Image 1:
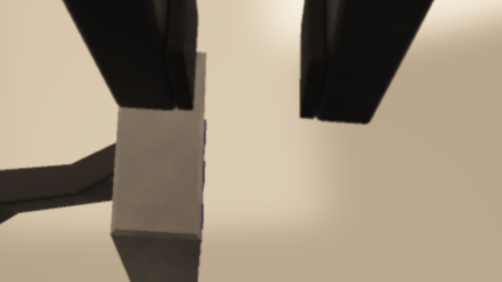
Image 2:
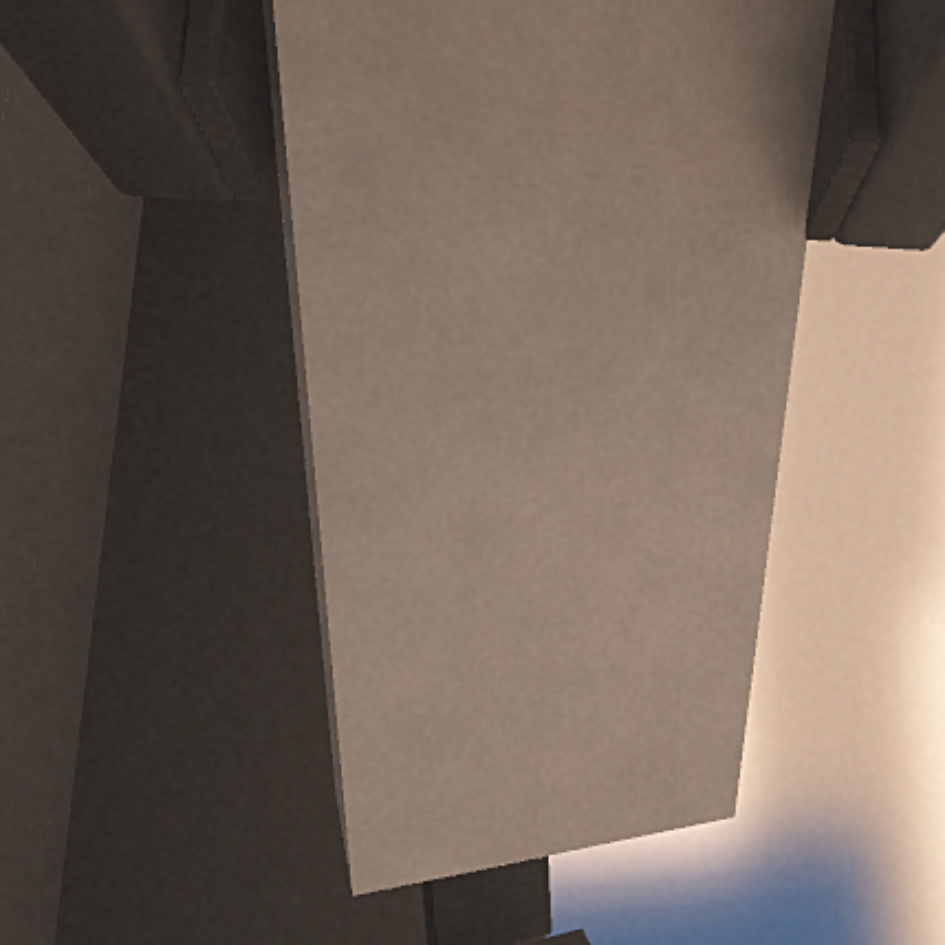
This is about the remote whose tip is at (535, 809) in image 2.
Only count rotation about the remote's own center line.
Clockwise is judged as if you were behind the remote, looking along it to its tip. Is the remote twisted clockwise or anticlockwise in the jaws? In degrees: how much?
anticlockwise, 16°
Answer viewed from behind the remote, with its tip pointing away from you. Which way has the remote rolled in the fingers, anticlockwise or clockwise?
anticlockwise
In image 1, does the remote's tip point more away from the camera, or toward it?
toward
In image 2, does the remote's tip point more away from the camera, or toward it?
away
